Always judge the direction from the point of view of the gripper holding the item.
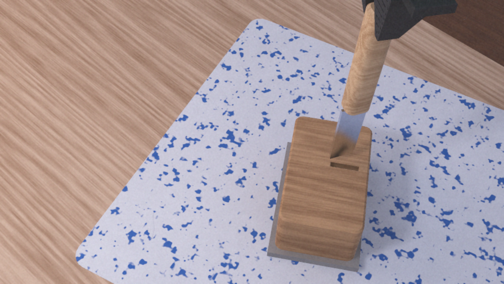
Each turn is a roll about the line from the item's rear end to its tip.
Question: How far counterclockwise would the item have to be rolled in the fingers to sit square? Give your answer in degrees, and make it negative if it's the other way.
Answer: -8
